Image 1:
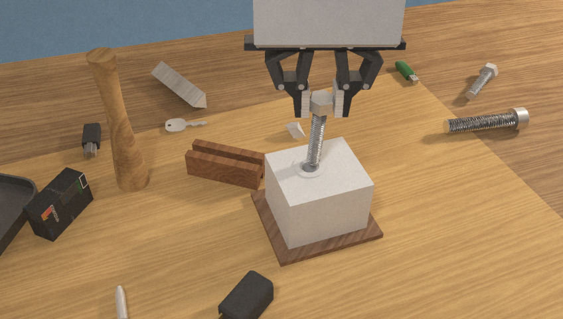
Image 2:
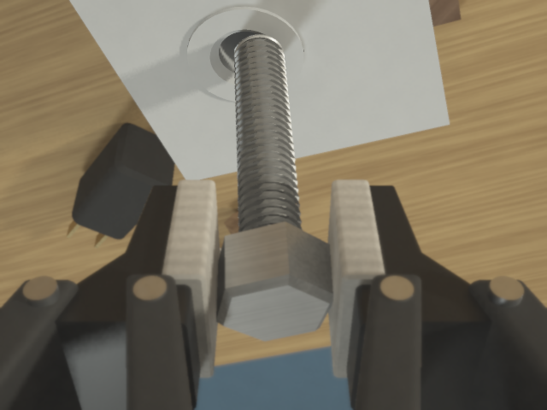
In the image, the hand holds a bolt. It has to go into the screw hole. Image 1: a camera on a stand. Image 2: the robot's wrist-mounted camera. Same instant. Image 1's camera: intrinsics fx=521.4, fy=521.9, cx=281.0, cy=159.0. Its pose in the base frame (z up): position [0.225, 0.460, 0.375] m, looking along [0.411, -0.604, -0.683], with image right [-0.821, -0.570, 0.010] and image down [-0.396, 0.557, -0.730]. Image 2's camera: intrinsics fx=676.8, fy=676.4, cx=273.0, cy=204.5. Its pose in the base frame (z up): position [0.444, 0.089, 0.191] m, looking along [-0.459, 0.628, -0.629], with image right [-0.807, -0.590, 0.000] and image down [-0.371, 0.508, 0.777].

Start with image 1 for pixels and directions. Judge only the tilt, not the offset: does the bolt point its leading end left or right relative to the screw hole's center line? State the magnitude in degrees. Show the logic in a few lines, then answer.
Leading end at [313, 160]
50 mm back along its center line: [319, 115]
If it were straight, that would be at [316, 115]
The difference has a component of 3.3 px right
At about 1.25 px/mm, that's 3.3 / 1.25 = 2.6 mm
Its back end leans asin(2.6 / 50) = 3° that way, so its leading end points left
=> 3° left
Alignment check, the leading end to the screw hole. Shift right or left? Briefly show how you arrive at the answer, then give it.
Leading end at [313, 160], screw hole at [309, 165]
Gap along the axis ≈ 2.4 mm
Pushed straight in, it lands at [312, 162]
Its miss has a component of 3.3 px right
Scale that way ≈ 1.15 px/mm
Offset = 3.3 / 1.15 = 2.9 mm
=> Left
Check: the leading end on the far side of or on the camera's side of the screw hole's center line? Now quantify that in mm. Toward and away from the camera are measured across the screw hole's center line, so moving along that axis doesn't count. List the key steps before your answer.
Image 1: leading end at [313, 160], screw hole at [309, 165]
Image 2: leading end at [259, 53], screw hole at [245, 59]
Let g be the gap along the axis, d the offset away from image 1's camera, and s the offset to the right in image 1
s ≈ 2.9 mm
In image 1 it looks 4.3 mm out along the axis: 0.72 g + 0.69 d = 4.3
In image 2 it looks -1.3 mm out along the axis: 0.63 g - 0.78 d + 0.04 s = -1.3
Solving: g = 2.4 mm, d = 3.7 mm
=> 3.7 mm to the far side
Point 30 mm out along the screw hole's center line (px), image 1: [311, 139]
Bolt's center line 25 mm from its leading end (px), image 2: [263, 130]
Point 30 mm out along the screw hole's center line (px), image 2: [241, 150]
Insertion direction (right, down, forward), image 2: [0.00, -0.78, 0.63]
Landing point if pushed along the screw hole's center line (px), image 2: [259, 47]
